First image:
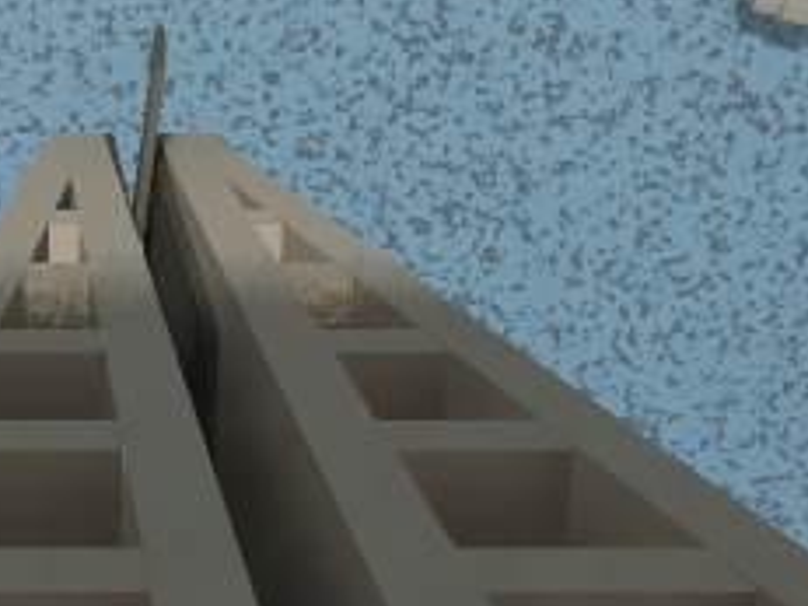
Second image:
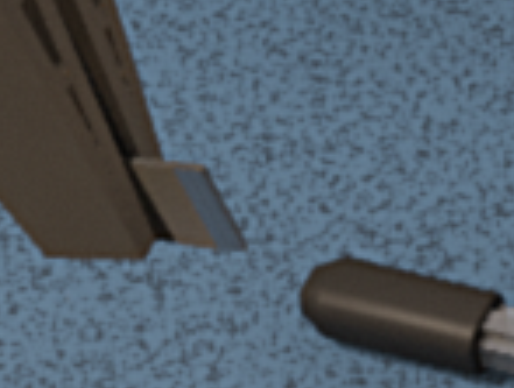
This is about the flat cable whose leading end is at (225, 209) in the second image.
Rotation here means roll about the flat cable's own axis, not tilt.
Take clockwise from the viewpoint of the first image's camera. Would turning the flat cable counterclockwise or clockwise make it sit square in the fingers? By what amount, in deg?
5° counterclockwise
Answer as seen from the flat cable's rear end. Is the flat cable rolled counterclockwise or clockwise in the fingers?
clockwise
